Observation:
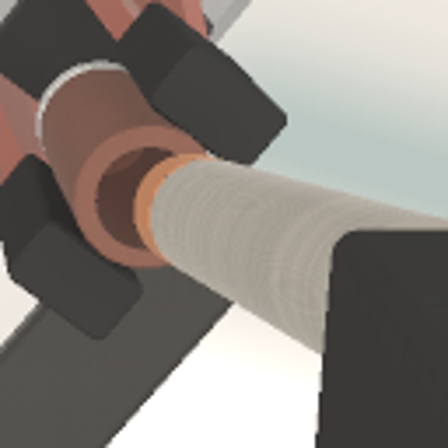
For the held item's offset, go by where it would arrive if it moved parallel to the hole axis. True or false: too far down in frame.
False
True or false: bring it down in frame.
True
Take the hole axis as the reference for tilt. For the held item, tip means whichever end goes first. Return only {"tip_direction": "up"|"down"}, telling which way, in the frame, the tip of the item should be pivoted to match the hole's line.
{"tip_direction": "up"}
